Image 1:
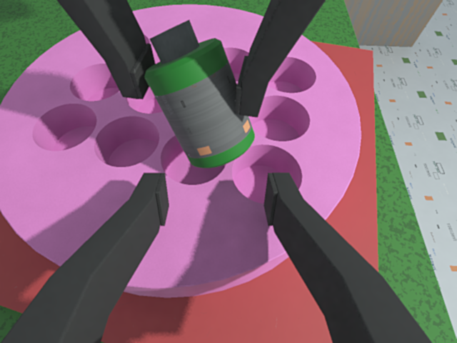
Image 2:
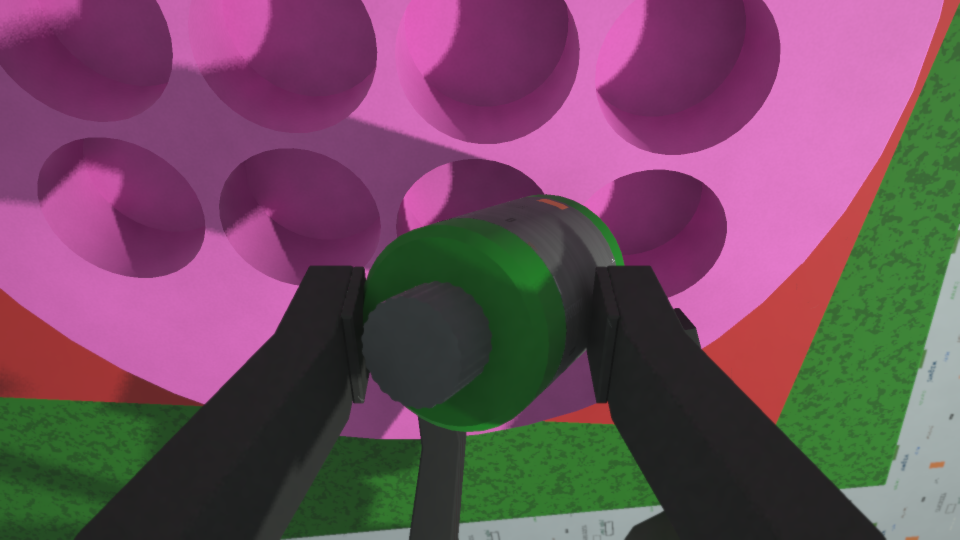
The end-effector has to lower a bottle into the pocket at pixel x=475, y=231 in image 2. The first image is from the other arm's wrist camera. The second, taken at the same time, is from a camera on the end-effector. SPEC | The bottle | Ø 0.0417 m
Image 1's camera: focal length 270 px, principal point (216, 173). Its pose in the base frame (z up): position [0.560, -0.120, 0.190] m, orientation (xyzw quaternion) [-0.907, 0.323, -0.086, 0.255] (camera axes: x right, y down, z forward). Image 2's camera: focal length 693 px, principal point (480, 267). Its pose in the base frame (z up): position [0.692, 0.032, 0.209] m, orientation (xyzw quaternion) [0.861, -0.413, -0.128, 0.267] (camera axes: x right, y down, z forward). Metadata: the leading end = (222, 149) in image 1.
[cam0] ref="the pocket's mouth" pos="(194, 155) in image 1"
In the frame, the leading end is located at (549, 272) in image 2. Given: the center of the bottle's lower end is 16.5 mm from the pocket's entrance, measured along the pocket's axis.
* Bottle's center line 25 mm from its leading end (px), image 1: (205, 111)
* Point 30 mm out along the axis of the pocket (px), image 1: (189, 125)
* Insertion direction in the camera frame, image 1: [0.01, 0.52, 0.86]
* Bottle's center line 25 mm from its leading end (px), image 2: (510, 295)
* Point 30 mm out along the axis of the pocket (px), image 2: (474, 295)
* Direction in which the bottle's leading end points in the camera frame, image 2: [0.45, -0.20, 0.87]
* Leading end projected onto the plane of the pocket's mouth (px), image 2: (544, 239)
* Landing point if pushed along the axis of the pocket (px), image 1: (222, 164)
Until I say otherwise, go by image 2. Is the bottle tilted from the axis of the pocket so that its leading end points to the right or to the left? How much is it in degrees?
25° right
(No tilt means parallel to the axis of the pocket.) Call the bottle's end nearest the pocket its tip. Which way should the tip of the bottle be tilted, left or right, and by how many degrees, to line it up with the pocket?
Left, 25 degrees
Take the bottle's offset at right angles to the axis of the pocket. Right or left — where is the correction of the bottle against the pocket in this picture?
Left
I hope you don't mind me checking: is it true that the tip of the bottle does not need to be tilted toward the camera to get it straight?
No
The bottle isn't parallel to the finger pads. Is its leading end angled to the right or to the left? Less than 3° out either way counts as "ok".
Right
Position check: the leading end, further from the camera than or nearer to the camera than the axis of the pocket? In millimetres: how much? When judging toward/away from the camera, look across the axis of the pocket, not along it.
4 mm further
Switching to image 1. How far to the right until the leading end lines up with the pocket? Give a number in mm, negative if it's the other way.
-18
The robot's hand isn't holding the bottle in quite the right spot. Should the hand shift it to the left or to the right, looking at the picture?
It should shift it to the left.
